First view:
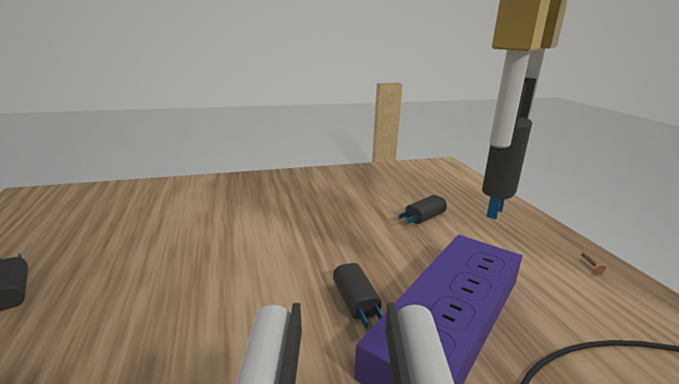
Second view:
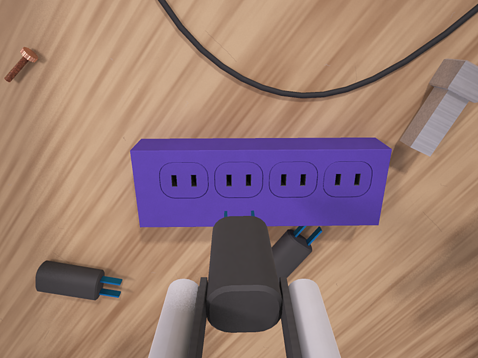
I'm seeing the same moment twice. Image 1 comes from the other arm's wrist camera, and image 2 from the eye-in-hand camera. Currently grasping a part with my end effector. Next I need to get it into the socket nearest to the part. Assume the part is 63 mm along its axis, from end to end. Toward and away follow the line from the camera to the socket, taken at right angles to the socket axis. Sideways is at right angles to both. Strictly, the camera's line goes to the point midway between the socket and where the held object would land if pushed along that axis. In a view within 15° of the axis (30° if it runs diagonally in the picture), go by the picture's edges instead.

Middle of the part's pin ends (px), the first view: [494, 214]
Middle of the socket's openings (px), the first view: [470, 285]
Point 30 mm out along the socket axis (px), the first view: [477, 250]
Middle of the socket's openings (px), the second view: [238, 180]
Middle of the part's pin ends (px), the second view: [239, 216]
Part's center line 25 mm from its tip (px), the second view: [240, 245]
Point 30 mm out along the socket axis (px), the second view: [239, 200]
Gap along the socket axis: 59.6 mm
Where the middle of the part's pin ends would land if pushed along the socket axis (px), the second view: [238, 171]
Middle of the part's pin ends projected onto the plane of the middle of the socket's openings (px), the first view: [478, 288]
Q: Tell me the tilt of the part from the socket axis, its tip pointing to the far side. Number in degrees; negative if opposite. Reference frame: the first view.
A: 1
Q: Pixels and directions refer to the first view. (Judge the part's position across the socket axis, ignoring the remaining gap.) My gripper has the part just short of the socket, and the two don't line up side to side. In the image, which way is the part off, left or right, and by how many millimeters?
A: Right, 5.9 mm
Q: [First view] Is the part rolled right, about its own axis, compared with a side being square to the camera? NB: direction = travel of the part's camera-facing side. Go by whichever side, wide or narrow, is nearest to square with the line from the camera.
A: No
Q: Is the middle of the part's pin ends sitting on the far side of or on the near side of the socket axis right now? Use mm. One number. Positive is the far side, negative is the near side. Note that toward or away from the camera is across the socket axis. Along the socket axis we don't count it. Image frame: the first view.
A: -0.8
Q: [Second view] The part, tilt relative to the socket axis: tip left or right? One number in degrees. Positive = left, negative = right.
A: 1
